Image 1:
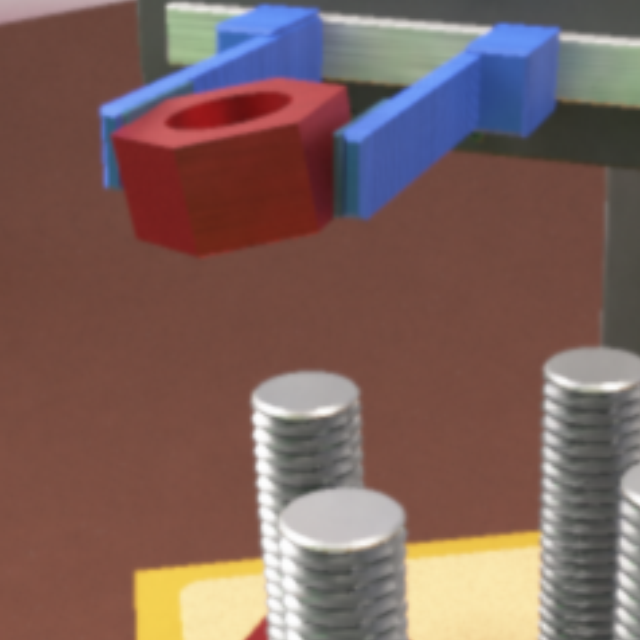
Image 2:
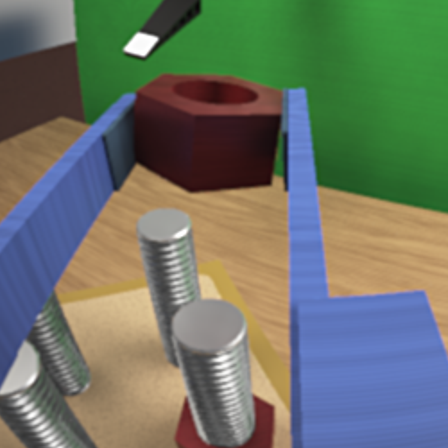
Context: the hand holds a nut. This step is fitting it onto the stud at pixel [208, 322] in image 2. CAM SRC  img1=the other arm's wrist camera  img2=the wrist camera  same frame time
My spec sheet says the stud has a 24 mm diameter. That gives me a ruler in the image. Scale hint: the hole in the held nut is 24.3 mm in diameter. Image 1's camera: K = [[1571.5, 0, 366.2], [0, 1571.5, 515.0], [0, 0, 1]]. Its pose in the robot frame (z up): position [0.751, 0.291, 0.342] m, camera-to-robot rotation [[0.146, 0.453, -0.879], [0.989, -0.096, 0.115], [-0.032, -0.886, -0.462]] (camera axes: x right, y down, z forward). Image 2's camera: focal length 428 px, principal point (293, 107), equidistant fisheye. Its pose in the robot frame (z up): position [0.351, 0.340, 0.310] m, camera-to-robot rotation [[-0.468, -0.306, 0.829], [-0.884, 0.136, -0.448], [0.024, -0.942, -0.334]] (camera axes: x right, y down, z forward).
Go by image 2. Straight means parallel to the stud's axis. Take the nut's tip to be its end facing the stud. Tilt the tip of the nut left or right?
Right
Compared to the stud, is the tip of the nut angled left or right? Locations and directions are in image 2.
Left.
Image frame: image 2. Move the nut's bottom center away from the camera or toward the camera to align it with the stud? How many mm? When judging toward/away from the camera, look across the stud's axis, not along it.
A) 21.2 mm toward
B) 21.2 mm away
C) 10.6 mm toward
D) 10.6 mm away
A
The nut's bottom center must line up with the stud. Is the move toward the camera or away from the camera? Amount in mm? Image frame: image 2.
21.2 mm toward
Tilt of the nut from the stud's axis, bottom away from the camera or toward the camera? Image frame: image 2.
Toward
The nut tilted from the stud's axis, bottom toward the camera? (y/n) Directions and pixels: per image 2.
Yes
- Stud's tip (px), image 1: (305, 391)
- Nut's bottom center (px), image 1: (250, 216)
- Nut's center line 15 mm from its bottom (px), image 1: (234, 139)
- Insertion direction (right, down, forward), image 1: [0.03, 0.89, 0.46]
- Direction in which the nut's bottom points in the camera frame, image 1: [0.17, 0.87, 0.47]
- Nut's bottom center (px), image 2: (209, 159)
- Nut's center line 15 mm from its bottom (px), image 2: (213, 110)
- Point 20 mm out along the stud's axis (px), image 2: (201, 275)
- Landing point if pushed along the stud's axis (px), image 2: (218, 276)
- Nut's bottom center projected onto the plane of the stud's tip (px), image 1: (265, 432)
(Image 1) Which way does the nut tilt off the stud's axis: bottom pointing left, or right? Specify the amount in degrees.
8° right
